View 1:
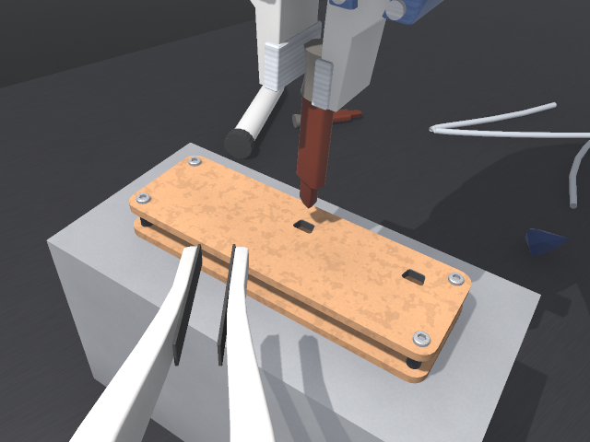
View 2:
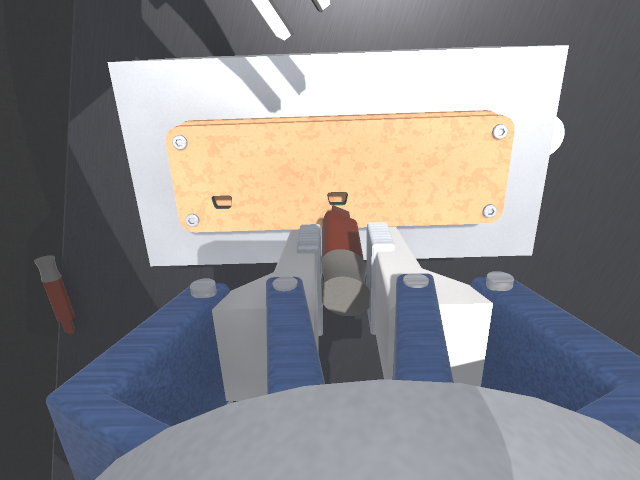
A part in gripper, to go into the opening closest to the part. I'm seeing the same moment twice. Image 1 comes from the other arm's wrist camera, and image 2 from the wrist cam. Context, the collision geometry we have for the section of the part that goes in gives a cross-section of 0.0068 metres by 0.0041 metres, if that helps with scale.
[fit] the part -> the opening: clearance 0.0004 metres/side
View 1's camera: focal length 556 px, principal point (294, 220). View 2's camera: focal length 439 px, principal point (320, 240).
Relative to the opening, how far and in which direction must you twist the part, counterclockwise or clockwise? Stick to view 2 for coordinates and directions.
Twist it 24° counterclockwise.
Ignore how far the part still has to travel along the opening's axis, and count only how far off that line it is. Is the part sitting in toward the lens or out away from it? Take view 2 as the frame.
out
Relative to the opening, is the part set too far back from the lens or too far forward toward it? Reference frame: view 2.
Too far back from the lens, 1.6 mm.
